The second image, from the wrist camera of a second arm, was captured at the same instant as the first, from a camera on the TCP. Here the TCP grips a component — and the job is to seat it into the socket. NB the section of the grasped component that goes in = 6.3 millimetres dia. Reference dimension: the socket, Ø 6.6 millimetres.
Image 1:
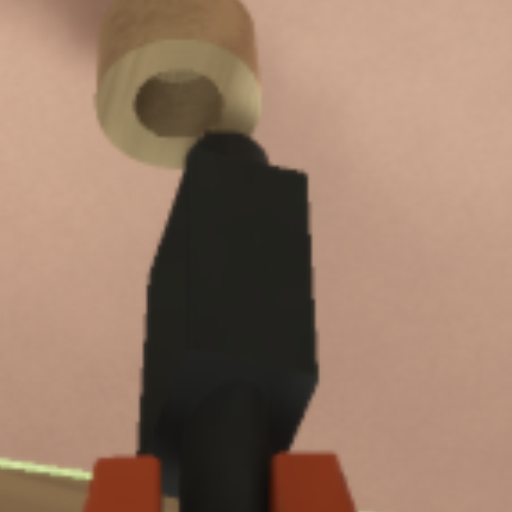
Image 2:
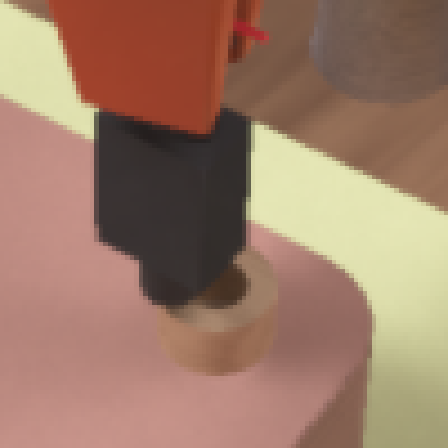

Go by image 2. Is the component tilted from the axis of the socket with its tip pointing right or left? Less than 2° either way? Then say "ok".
ok

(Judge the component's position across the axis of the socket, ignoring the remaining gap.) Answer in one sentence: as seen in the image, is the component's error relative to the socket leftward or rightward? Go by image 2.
Its error is leftward.

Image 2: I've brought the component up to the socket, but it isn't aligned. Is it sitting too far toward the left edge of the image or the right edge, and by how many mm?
The left edge, 4.6 mm

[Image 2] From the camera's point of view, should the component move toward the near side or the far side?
Toward the far side.

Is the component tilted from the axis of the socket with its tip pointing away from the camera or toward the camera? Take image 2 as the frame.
toward

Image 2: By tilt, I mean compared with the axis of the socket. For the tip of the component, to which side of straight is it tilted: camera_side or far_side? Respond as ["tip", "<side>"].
["tip", "camera_side"]
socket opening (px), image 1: (178, 105)
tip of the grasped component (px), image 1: (226, 162)
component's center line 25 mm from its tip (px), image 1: (224, 462)
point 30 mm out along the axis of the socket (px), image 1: (187, 466)
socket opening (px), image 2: (216, 283)
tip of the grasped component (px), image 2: (170, 285)
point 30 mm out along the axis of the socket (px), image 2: (218, 74)
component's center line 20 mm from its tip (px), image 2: (172, 142)
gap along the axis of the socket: 2.1 mm
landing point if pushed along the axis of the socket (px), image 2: (171, 298)
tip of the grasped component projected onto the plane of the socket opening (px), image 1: (225, 142)

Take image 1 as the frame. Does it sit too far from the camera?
Yes.

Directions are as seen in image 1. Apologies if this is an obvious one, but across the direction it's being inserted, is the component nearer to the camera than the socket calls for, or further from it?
further
